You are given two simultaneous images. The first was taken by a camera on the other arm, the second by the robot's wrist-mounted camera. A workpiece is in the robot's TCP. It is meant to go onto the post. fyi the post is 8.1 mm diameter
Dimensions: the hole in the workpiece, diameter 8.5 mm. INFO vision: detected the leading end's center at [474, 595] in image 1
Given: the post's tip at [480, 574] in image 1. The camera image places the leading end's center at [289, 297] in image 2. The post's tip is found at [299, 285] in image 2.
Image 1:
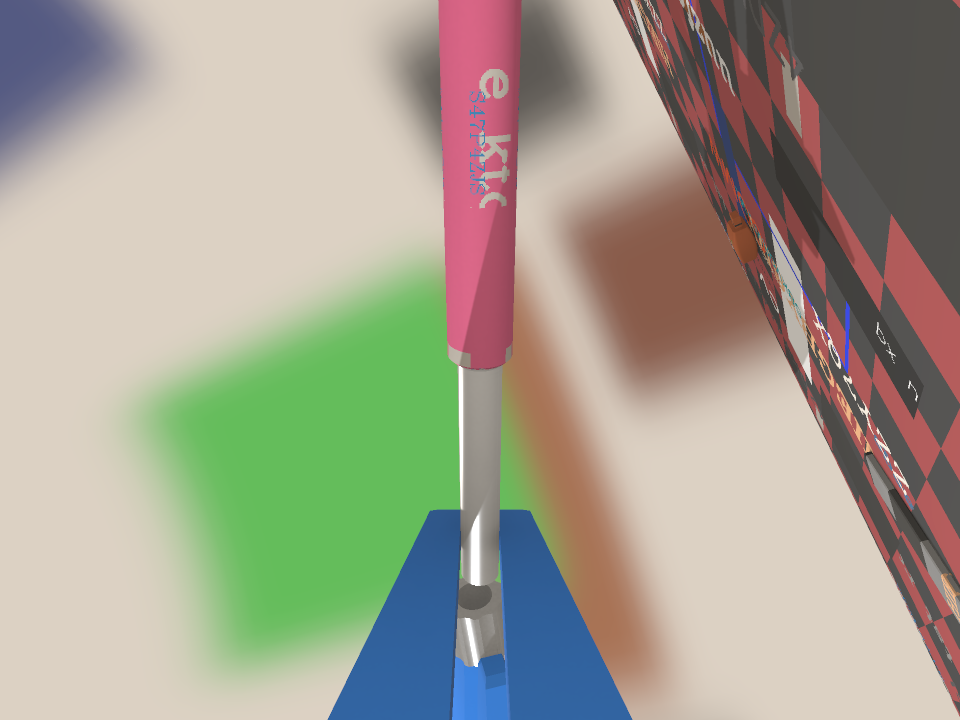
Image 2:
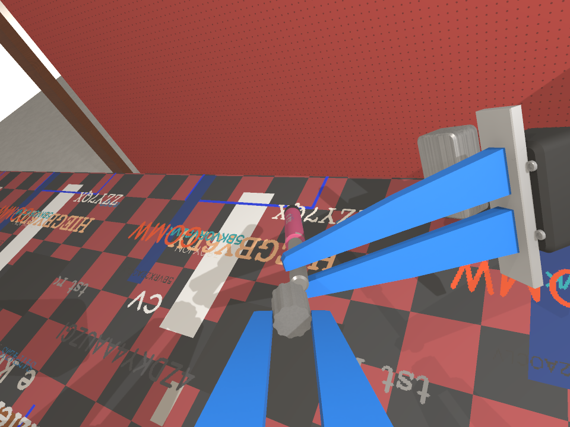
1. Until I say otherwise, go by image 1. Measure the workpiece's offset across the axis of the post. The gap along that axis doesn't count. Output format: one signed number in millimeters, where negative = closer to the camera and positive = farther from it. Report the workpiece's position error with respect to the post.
4.4
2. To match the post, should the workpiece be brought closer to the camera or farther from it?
Closer
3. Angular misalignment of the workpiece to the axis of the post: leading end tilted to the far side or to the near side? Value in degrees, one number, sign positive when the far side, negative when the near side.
2
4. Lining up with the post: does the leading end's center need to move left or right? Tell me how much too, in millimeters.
Right, 1.3 mm
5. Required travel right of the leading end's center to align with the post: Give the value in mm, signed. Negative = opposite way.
1.3
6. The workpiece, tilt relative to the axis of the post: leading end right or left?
Left
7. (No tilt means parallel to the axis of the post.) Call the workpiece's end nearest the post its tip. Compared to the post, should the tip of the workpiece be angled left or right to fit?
Right.
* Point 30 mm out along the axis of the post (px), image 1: [480, 665]
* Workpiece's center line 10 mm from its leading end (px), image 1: [479, 626]
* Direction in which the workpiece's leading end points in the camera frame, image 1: [-0.12, -0.89, -0.44]
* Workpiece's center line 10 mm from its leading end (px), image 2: [291, 312]
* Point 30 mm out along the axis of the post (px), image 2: [303, 322]
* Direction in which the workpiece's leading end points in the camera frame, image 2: [-0.07, -0.35, 0.93]
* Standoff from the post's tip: 11.3 mm
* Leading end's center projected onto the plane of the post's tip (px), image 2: [288, 284]
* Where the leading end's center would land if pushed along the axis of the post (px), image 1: [473, 559]
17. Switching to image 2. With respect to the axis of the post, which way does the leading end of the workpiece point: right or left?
Left
